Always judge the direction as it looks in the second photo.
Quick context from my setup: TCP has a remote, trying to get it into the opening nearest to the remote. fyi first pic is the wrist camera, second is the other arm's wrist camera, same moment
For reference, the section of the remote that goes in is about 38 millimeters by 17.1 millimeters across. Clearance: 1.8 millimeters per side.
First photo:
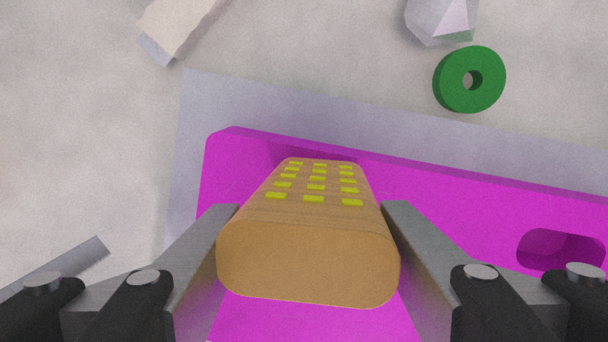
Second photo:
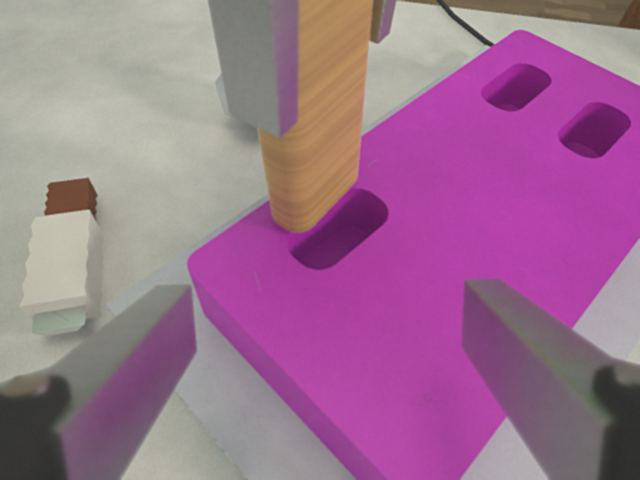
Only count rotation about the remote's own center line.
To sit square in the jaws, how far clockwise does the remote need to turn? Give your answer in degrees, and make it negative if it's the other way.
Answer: -5.3
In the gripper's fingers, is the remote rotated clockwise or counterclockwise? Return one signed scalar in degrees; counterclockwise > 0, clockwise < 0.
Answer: -5.3
